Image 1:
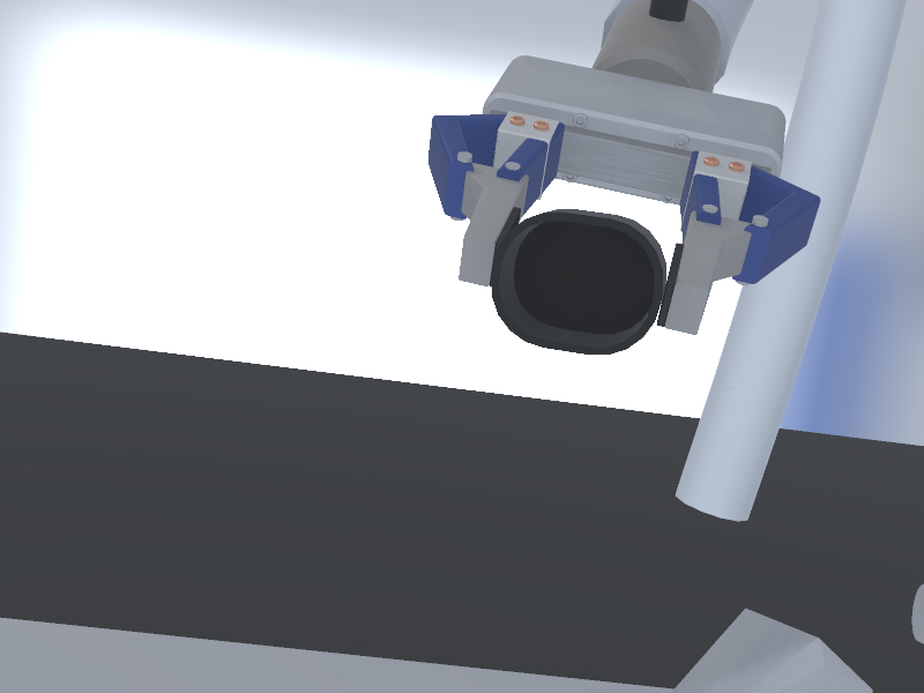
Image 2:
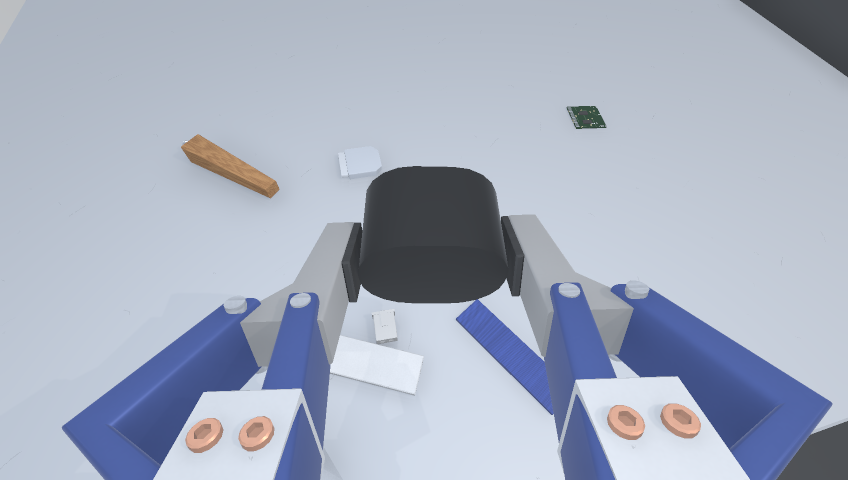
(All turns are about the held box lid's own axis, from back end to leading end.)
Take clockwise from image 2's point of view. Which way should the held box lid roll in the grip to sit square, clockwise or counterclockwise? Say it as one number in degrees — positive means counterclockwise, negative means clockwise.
4
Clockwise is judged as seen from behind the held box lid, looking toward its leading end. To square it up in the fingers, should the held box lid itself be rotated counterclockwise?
Yes
